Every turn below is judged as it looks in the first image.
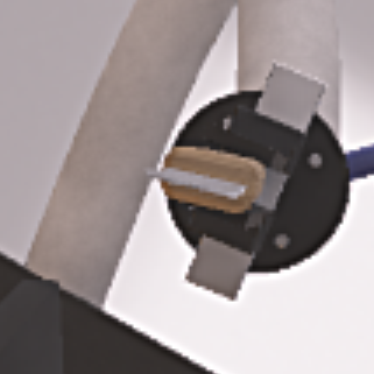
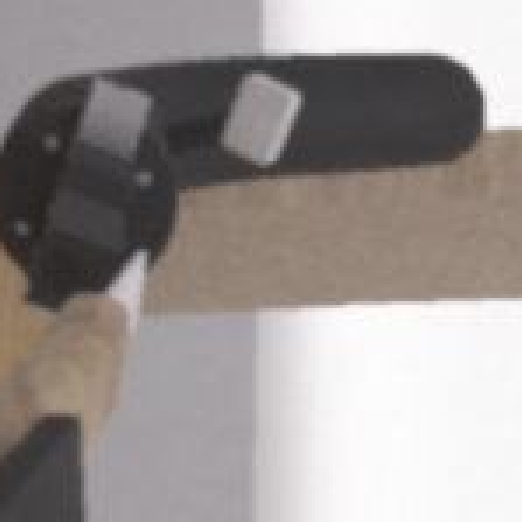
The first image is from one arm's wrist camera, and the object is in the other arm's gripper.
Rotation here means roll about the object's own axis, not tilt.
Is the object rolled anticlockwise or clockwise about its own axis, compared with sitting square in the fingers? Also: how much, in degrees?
10° anticlockwise

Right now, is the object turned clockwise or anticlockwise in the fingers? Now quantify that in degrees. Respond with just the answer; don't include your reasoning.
10° anticlockwise
